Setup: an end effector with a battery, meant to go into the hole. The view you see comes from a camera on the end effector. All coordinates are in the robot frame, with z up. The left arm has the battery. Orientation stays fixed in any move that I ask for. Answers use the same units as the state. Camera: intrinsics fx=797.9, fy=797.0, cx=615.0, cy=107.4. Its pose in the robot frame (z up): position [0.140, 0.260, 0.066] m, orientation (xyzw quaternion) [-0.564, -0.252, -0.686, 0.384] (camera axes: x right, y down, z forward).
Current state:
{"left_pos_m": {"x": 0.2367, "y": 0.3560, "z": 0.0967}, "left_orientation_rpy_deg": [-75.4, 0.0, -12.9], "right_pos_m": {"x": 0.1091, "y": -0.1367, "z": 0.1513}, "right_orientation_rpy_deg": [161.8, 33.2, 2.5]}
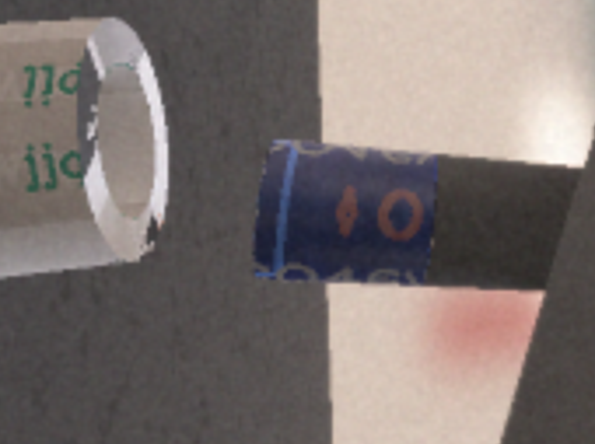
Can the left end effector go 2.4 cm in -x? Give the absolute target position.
{"x": 0.2127, "y": 0.3560, "z": 0.0967}
